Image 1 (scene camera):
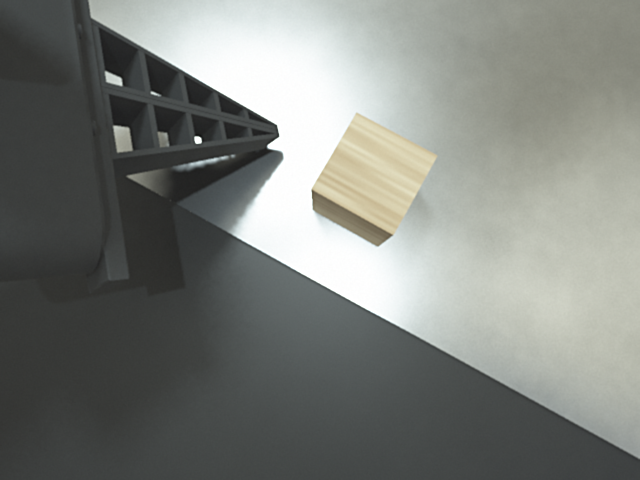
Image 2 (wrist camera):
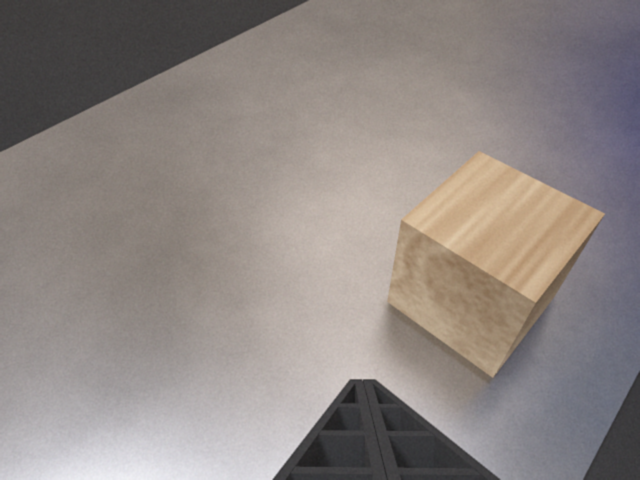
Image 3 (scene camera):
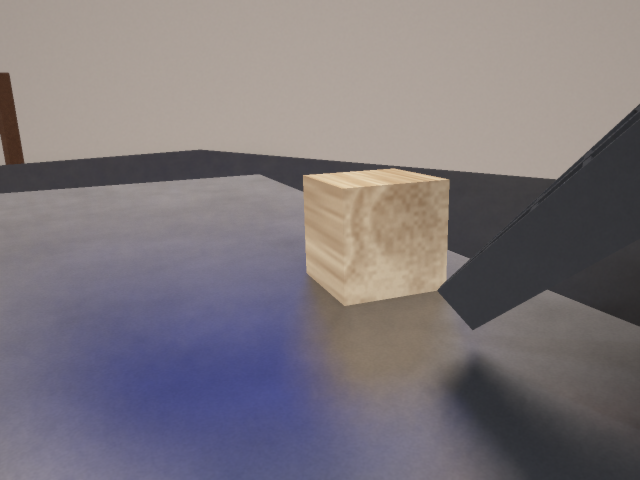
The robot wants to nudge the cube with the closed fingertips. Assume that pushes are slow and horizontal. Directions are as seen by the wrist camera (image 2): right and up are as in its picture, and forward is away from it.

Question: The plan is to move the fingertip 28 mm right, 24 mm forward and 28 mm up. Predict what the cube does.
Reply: It slides, and turns clockwise by about 15° (seen from above).

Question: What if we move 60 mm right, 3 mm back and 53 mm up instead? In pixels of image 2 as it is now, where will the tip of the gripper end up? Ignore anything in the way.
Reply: (597, 202)
